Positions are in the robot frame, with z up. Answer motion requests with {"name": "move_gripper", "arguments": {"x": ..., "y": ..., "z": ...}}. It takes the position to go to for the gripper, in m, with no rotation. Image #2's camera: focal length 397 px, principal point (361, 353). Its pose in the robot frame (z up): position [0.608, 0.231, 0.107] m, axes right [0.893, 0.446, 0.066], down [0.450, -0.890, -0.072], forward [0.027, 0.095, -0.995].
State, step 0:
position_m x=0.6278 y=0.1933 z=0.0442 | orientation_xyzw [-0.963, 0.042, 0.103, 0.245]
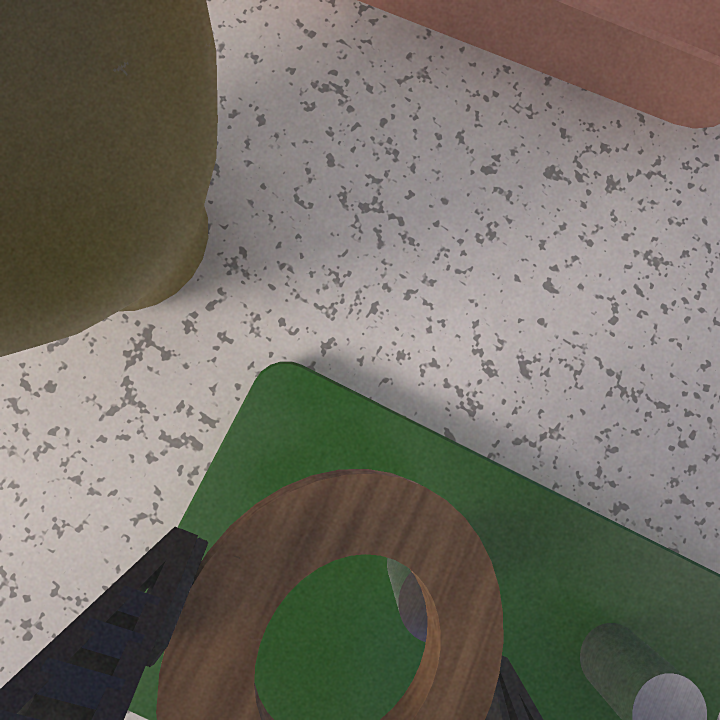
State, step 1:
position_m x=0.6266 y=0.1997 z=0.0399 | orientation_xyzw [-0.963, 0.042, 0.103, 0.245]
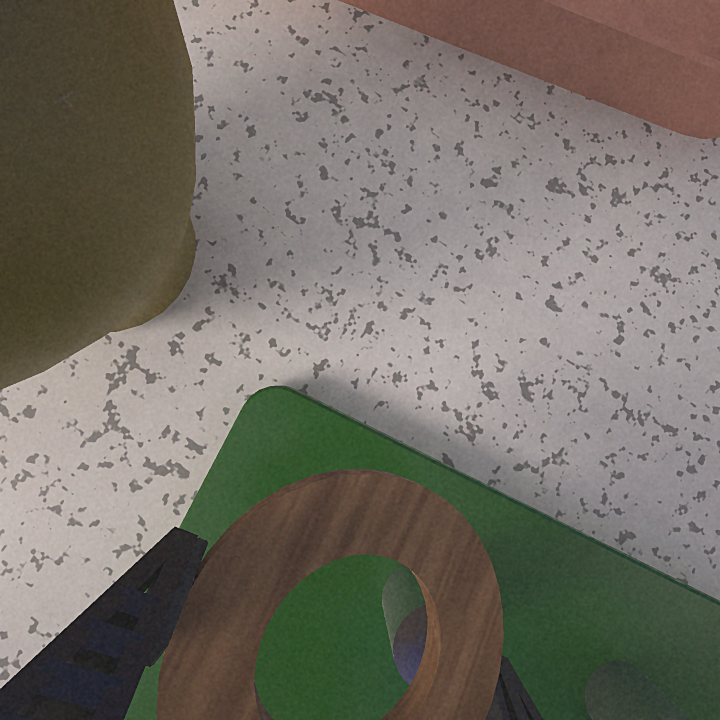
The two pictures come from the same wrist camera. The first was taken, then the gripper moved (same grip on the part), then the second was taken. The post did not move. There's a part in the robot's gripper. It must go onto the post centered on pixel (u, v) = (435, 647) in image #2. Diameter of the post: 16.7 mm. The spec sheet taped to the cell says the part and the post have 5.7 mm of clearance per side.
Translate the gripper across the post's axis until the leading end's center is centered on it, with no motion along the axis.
{"name": "move_gripper", "arguments": {"x": 0.6480, "y": 0.1969, "z": 0.0399}}
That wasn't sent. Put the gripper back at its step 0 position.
{"name": "move_gripper", "arguments": {"x": 0.6278, "y": 0.1933, "z": 0.0442}}
